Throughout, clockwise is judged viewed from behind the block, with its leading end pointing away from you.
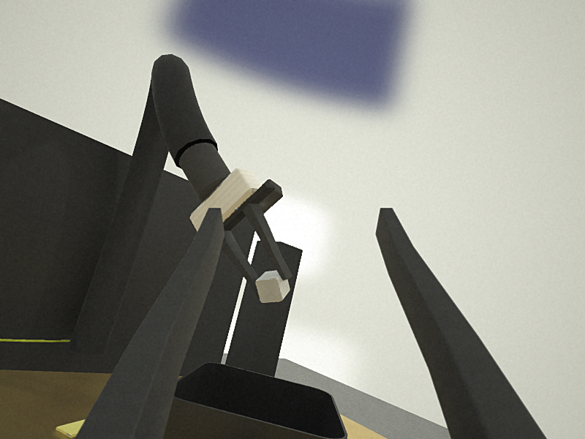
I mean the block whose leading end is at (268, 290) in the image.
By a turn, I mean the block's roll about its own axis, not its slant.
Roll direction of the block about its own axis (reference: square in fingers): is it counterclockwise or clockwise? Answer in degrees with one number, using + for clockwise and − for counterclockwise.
-28
